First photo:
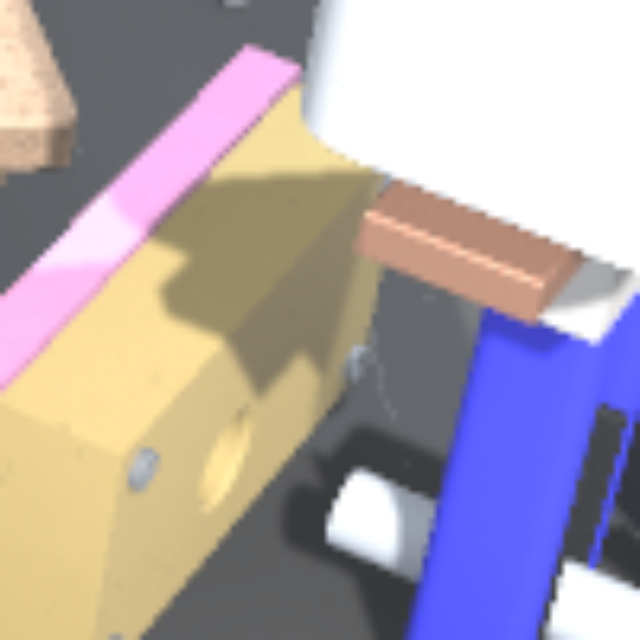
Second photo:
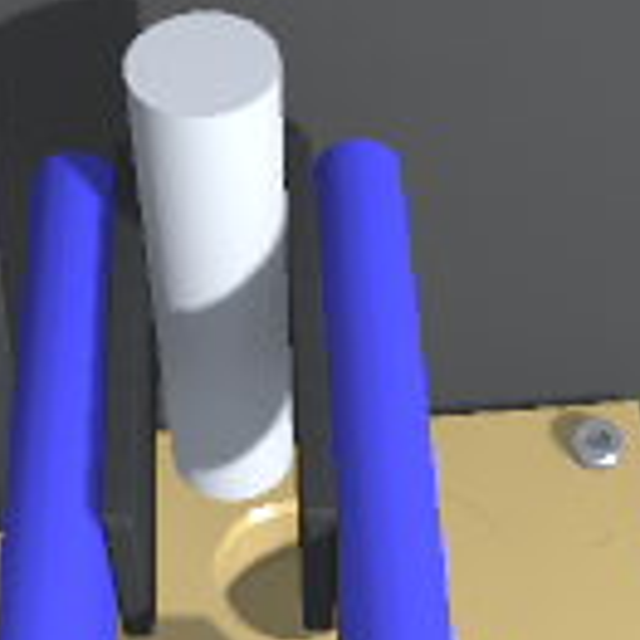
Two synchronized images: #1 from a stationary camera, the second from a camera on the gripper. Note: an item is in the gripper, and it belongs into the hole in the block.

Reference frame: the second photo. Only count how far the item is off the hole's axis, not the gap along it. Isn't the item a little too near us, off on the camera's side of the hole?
No

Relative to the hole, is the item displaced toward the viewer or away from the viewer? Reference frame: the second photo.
Away from the viewer

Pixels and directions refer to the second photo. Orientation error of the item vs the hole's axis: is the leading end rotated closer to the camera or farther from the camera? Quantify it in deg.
0 degrees

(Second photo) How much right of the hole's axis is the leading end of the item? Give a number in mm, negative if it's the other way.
-5.1

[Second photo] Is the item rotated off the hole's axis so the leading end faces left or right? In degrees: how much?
0 degrees
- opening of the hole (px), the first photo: (225, 460)
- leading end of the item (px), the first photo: (344, 506)
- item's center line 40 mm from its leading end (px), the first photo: (620, 626)
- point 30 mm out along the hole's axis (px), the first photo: (429, 549)
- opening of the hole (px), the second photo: (294, 569)
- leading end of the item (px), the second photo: (232, 450)
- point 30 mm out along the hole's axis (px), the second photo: (288, 384)
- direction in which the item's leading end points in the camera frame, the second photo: [0.05, 0.73, 0.68]
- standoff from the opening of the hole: 15.9 mm
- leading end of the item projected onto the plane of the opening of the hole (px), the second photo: (239, 541)
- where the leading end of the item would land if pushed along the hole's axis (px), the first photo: (239, 460)
